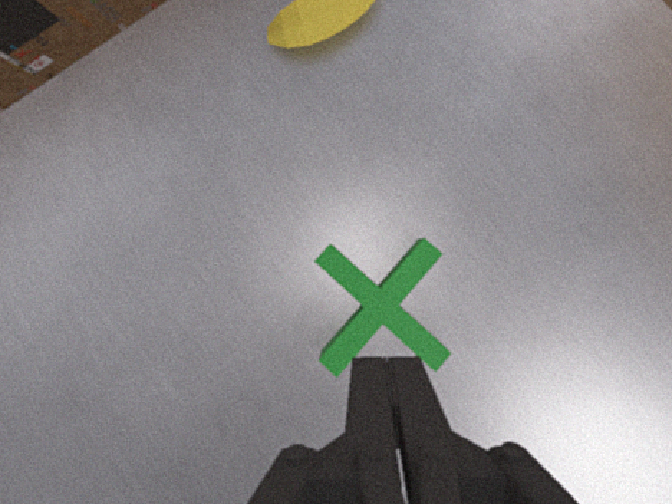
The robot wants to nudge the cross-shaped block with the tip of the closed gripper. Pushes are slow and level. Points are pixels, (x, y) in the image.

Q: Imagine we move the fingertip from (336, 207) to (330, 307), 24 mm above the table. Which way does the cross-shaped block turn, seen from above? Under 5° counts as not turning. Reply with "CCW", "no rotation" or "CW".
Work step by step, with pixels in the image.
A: In the image, it goes mostly down.
The center of mass is at (380, 303).
The push's line passes left of the center of mass.
Pushing down, left of the center of mass, turns it counterclockwise.
Answer: CCW
